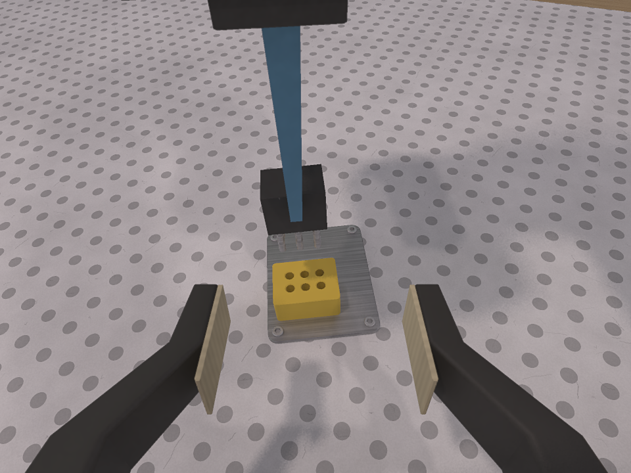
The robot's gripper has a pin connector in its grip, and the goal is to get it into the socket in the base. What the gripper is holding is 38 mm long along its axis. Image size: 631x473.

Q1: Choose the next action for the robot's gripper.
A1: It's lined up and straight, so slide it straight in.

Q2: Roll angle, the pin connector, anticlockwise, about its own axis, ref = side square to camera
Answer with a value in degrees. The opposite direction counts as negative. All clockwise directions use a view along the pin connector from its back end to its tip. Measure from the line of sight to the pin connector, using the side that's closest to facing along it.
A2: -2
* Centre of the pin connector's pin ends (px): x=299, y=240
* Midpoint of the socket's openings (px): x=305, y=280
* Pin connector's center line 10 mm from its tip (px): x=297, y=226
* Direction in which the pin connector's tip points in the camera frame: [0.05, 0.65, 0.76]
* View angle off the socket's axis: 34°
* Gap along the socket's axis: 33 mm
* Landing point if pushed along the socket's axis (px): x=304, y=280
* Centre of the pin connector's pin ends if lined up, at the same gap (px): x=300, y=240
